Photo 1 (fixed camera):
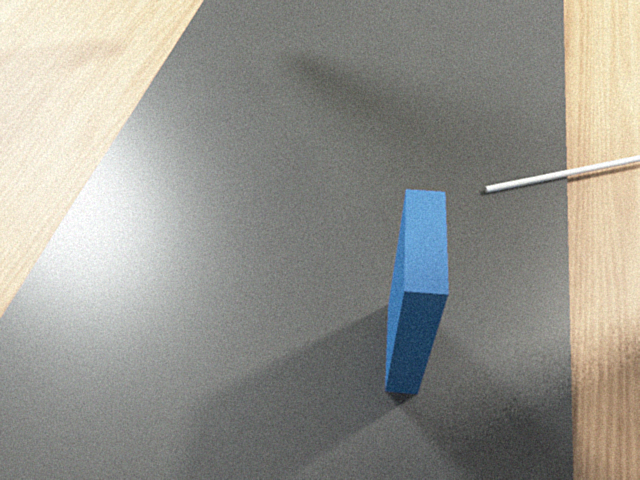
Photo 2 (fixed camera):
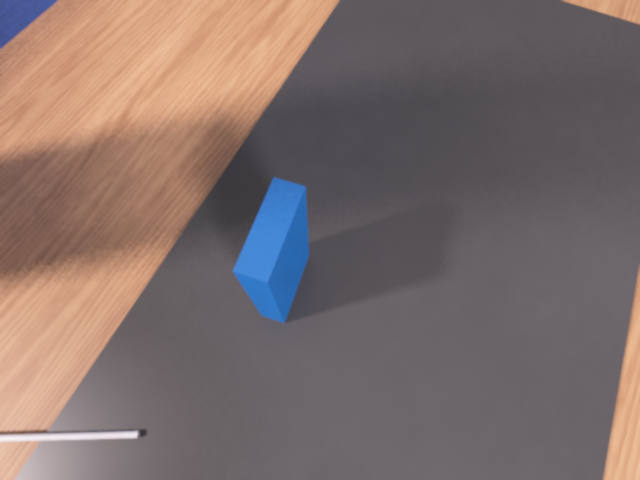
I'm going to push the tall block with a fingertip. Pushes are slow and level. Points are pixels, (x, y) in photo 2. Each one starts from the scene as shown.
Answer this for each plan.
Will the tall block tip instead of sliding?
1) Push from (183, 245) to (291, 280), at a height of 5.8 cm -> Yes
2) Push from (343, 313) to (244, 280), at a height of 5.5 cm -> Yes
